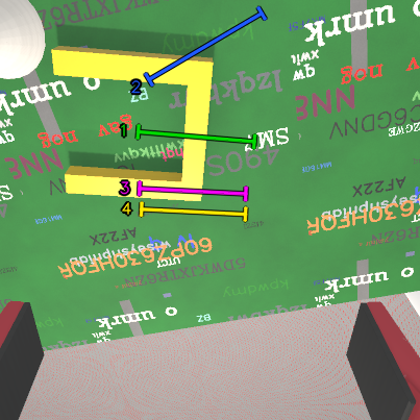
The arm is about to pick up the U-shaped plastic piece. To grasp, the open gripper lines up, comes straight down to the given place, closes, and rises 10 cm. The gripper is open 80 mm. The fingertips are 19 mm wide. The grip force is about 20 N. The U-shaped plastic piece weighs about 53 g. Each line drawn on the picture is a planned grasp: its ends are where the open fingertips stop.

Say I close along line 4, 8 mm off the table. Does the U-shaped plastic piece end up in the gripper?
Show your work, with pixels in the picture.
Open fingertips: (141, 209) and (245, 214)
Way in: clear.
Between the pads: nothing. They close 4 mm to the side of it.
Answer: No.
